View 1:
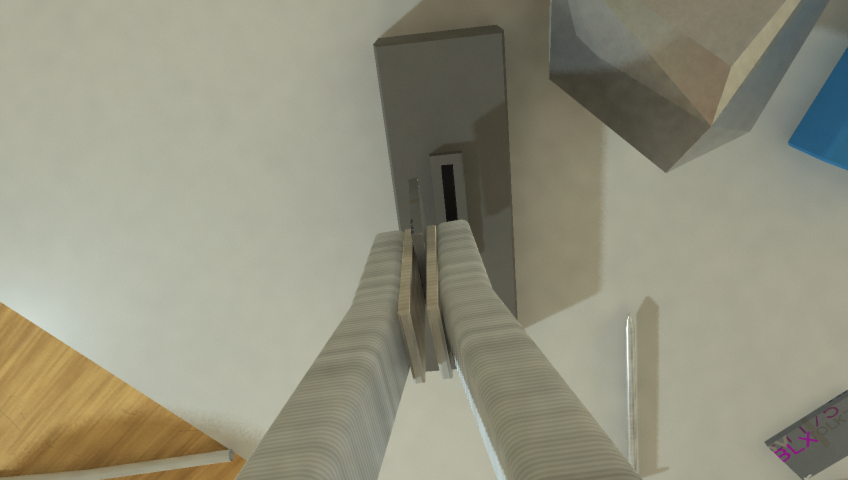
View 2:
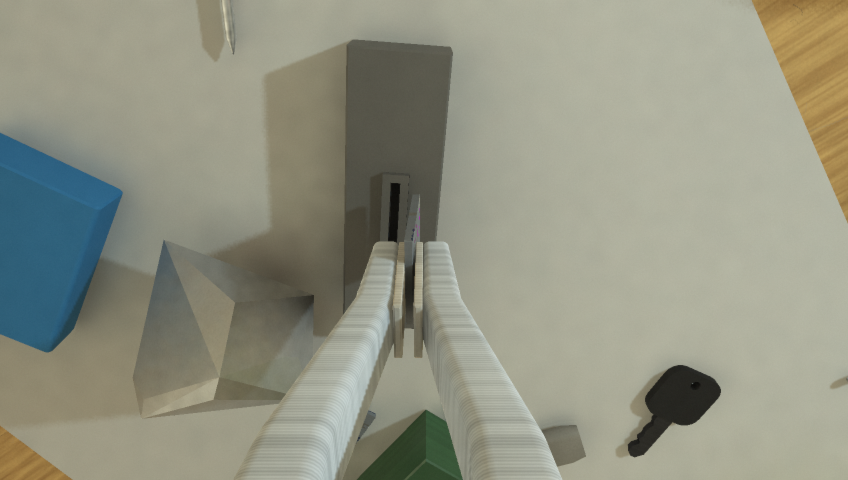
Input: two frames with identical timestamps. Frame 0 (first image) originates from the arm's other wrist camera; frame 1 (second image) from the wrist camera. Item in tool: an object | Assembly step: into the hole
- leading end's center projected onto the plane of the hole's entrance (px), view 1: (422, 214)
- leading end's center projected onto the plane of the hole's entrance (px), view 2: (416, 222)
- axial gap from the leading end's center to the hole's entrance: 6.8 mm
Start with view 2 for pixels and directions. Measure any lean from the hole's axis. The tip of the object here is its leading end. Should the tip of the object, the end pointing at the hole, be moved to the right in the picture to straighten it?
No
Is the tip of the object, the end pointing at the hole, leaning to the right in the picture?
Yes
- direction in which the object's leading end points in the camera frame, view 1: [-0.04, -0.41, 0.91]
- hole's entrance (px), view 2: (393, 220)
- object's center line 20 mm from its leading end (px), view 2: (412, 262)
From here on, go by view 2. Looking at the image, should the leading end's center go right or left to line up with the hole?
left
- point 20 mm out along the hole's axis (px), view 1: (455, 246)
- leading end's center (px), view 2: (416, 231)
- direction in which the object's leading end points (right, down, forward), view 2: [0.04, -0.42, 0.91]
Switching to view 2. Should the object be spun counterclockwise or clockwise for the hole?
Clockwise
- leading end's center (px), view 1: (422, 224)
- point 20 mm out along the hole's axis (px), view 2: (389, 248)
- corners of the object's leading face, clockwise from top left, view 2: (412, 194), (419, 194), (420, 266), (413, 266)
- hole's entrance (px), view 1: (451, 211)
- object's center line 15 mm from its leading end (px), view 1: (424, 251)
